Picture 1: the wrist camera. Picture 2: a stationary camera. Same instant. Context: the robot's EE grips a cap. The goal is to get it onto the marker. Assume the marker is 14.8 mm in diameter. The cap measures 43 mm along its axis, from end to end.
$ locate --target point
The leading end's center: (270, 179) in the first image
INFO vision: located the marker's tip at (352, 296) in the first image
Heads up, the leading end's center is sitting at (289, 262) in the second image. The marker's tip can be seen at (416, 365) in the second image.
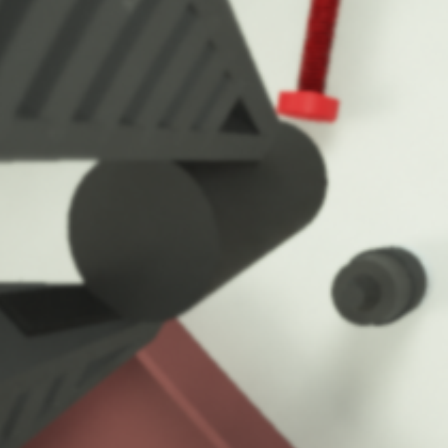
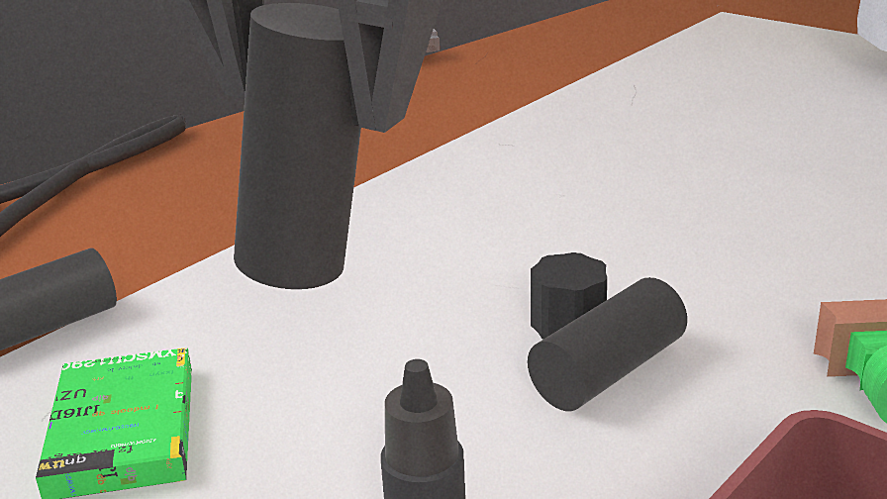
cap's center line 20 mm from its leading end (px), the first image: (220, 201)
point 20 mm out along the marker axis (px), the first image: (323, 308)
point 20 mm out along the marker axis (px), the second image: (410, 274)
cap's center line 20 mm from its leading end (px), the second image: (299, 156)
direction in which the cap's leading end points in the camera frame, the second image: [-0.15, 0.88, 0.45]
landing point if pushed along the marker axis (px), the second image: (305, 393)
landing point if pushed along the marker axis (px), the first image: (320, 185)

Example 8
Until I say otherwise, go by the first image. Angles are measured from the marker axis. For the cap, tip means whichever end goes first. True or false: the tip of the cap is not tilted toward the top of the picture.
False

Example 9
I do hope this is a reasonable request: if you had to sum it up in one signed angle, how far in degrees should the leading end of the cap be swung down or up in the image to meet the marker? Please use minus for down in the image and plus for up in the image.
-11.0°

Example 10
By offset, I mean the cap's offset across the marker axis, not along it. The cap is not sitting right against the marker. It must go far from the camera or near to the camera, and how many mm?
Near to the camera, by 4.1 mm.

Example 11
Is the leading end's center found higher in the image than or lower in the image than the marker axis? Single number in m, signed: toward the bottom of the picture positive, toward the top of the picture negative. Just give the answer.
-0.0214

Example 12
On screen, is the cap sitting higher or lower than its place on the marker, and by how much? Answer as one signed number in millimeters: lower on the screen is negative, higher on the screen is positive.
+21.4 mm
